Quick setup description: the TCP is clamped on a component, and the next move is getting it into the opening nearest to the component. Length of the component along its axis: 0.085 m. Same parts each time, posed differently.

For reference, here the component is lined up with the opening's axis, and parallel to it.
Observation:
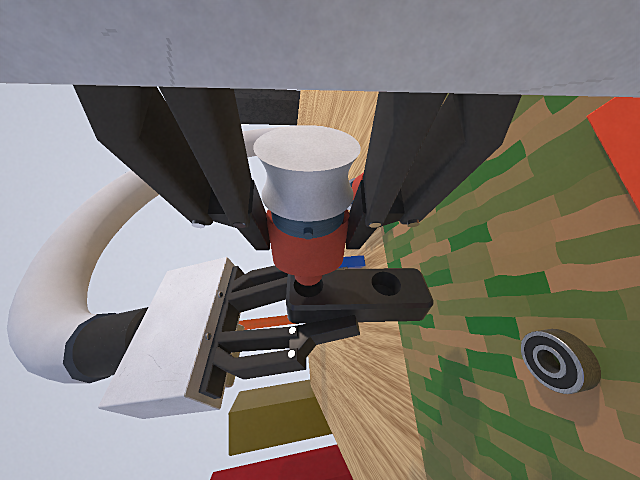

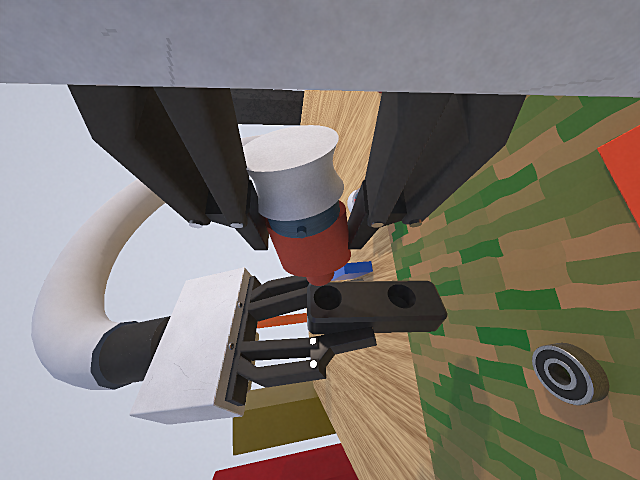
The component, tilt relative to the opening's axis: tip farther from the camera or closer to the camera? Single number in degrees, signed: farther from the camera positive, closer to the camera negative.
-1

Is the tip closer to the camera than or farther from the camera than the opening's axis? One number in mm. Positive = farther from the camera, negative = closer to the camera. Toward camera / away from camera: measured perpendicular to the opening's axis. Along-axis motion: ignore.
1
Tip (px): [320, 274]
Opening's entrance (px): [327, 297]
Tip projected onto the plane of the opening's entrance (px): [319, 295]
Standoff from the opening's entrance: 24 mm

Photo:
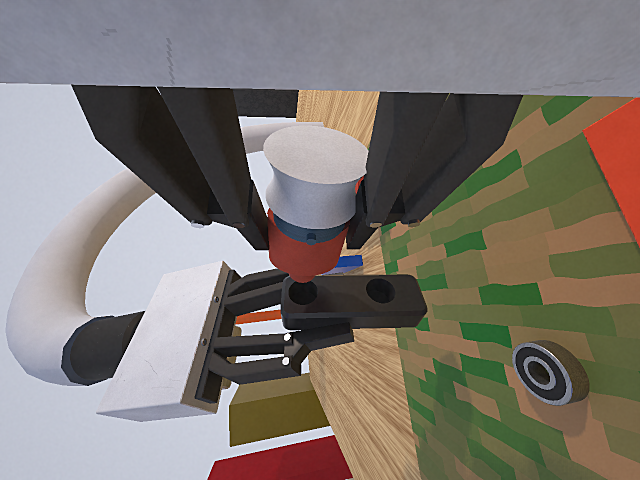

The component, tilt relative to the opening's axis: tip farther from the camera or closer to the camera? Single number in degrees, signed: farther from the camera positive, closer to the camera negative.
3

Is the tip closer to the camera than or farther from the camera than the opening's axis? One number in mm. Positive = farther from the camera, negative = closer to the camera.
6
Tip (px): [302, 271]
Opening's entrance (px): [303, 291]
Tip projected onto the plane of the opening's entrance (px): [302, 284]
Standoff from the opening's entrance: 15 mm

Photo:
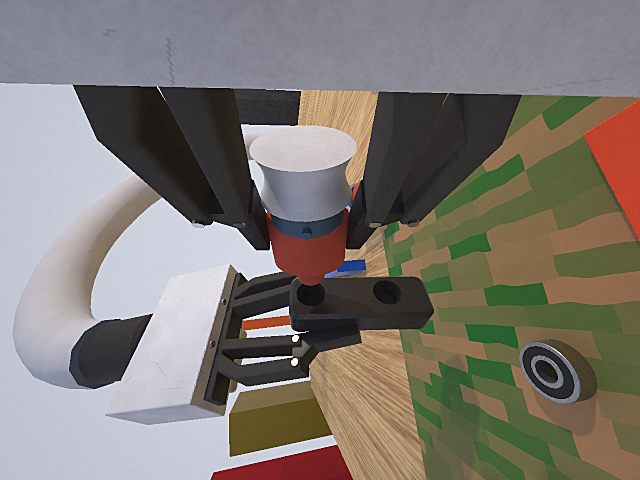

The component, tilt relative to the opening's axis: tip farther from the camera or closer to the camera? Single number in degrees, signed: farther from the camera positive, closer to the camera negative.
0

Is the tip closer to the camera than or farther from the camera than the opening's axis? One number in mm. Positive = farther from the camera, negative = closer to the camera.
3
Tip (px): [310, 274]
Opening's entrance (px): [311, 293]
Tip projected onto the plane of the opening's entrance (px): [310, 289]
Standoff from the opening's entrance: 18 mm

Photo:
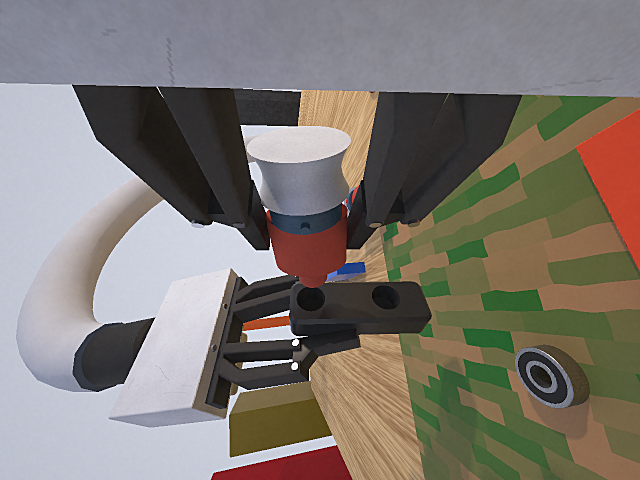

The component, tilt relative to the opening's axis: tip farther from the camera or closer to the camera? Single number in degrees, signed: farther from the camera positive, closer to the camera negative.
-4

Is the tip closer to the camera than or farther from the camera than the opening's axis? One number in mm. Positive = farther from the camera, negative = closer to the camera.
1
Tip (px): [313, 276]
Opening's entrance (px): [310, 298]
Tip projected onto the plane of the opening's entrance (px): [312, 296]
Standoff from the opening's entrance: 23 mm

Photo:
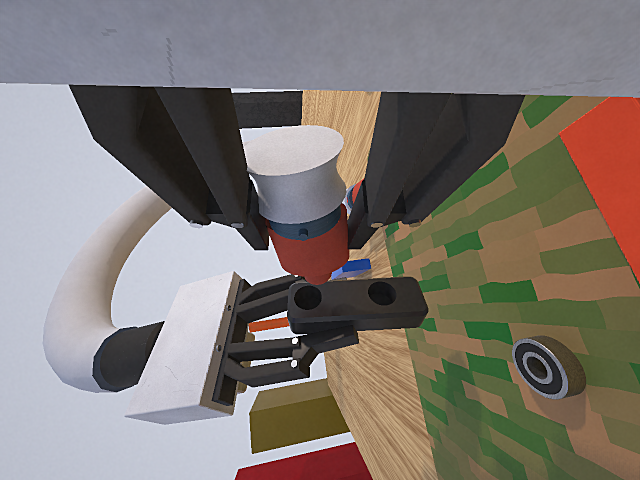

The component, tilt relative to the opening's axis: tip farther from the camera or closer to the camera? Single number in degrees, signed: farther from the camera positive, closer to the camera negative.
0

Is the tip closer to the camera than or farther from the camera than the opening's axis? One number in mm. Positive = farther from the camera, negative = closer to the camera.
0
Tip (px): [318, 273]
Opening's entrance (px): [308, 297]
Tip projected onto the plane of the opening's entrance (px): [319, 295]
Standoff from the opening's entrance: 26 mm
